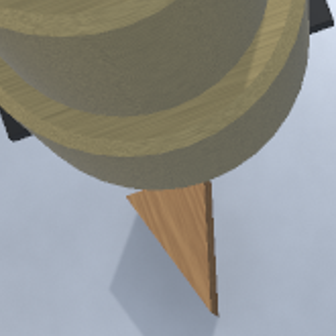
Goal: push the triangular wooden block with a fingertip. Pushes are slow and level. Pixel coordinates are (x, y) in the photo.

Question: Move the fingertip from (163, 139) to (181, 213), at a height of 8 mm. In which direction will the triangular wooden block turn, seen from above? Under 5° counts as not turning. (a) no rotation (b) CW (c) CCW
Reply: a
